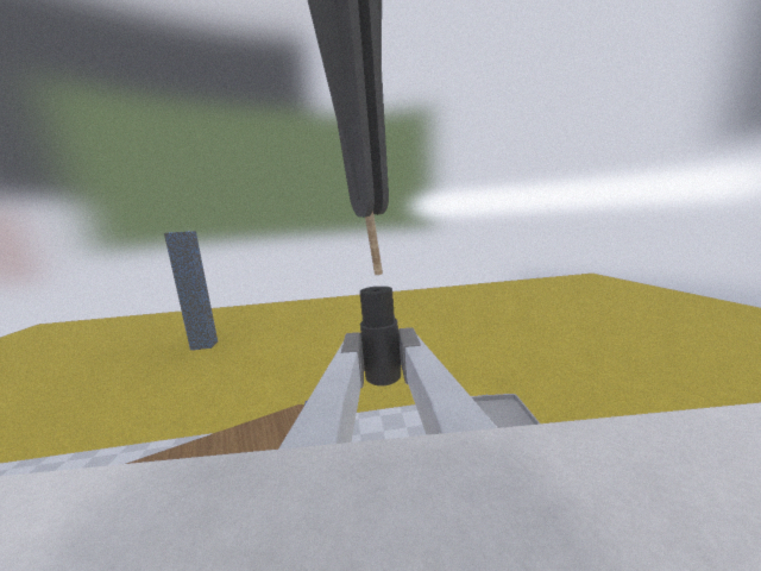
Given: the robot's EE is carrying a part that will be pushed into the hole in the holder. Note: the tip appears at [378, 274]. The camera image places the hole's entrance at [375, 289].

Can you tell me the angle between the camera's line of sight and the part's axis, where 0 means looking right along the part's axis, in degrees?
77
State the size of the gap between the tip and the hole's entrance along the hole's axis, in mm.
8
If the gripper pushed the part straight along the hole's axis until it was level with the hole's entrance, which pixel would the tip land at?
[380, 289]
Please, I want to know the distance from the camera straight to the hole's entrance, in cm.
15.0 cm
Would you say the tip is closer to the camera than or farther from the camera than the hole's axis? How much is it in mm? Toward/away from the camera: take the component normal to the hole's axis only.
Unclear from this view: probably between 8 mm closer and 4 mm farther. I'd look again from closer, or from another side.
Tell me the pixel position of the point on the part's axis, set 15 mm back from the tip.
[374, 245]
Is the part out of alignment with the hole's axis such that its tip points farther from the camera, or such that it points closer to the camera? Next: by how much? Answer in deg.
2° farther
